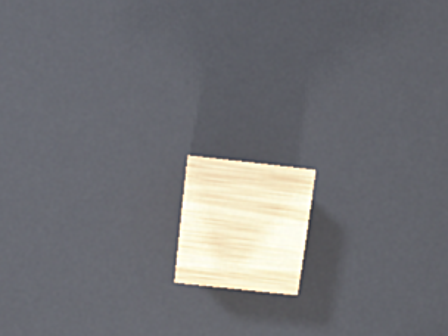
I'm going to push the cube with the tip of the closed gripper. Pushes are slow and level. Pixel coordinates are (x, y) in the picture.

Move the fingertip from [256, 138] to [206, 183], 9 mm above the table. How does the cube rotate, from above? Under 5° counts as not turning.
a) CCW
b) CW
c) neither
a
